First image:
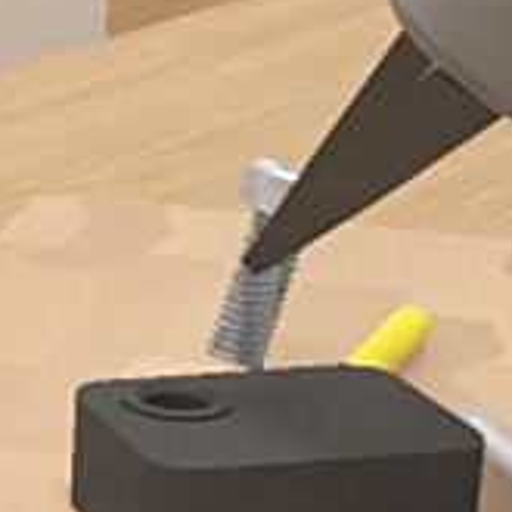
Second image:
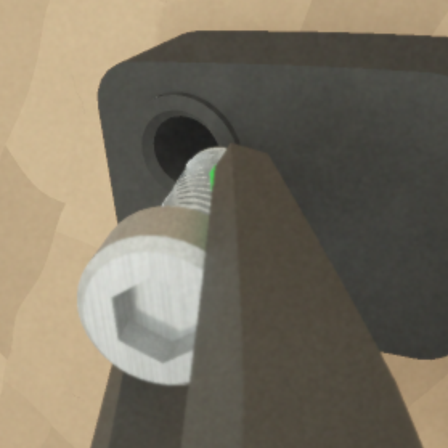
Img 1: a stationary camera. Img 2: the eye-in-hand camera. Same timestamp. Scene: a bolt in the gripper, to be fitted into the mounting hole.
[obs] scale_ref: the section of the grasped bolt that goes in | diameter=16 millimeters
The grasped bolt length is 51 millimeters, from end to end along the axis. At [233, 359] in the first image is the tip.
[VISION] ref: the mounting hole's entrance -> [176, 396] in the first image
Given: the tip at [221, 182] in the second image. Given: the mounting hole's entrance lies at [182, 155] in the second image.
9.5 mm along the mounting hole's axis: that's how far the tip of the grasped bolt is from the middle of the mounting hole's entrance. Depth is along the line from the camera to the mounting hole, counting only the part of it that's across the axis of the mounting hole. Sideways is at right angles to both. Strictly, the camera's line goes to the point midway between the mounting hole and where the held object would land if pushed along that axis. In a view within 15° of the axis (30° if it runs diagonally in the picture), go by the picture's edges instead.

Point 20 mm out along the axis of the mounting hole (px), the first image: [181, 324]
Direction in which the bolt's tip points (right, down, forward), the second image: [0.28, -0.39, 0.88]

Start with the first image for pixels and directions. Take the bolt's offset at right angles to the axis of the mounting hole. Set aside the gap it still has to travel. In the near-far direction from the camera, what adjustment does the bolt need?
Move it nearer the camera.

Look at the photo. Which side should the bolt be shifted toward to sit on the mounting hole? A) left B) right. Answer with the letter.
A

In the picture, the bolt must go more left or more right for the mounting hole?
More left

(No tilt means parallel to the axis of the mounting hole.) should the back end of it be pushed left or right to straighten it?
left

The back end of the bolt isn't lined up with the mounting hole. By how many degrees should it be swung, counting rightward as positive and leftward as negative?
-14°

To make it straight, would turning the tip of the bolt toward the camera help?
No
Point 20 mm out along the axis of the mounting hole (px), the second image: [133, 191]
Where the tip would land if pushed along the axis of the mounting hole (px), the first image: [230, 394]
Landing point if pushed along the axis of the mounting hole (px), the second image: [241, 164]
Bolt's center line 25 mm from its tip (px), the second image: [196, 236]

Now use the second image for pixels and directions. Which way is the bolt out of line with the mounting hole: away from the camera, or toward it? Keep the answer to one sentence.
It is out of line toward the camera.

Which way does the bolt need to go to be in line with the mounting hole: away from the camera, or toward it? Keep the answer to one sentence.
It needs to go away from the camera.
